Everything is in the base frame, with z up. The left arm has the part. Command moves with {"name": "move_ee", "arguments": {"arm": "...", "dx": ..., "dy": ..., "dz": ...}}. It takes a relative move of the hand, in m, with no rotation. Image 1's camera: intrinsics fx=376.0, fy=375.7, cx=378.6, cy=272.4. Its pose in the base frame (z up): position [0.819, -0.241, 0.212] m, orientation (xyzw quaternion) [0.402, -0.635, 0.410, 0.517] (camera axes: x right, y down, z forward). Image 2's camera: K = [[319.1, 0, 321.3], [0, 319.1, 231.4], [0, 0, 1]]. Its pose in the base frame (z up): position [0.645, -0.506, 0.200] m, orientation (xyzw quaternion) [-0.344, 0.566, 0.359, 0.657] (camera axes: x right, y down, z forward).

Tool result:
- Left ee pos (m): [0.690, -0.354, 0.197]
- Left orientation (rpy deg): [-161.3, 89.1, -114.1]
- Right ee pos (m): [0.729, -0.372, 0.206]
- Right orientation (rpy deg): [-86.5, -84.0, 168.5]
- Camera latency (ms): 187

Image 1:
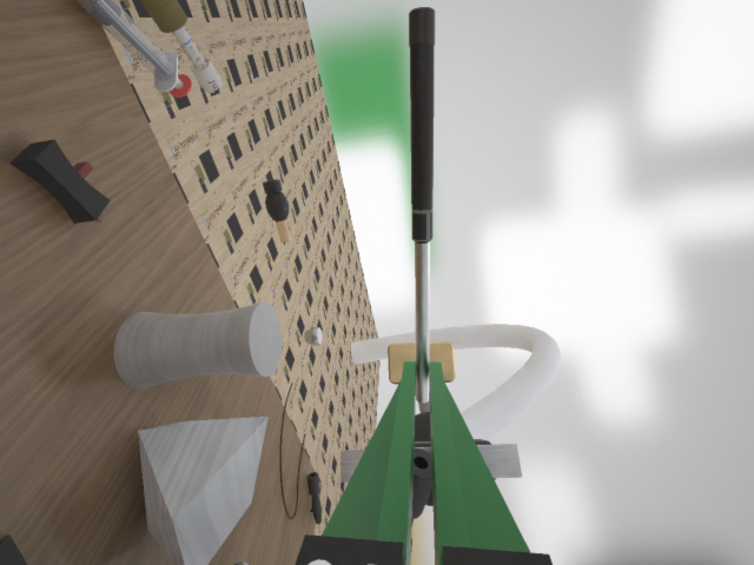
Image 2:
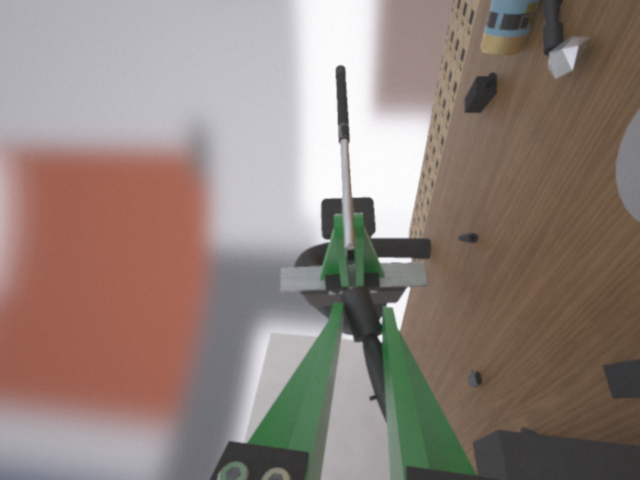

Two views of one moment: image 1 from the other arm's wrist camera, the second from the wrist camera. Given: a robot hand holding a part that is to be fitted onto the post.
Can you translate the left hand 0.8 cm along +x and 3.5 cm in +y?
{"name": "move_ee", "arguments": {"arm": "left", "dx": 0.008, "dy": 0.035, "dz": 0.000}}

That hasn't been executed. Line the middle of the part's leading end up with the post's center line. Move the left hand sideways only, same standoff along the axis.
{"name": "move_ee", "arguments": {"arm": "left", "dx": 0.000, "dy": -0.018, "dz": 0.001}}
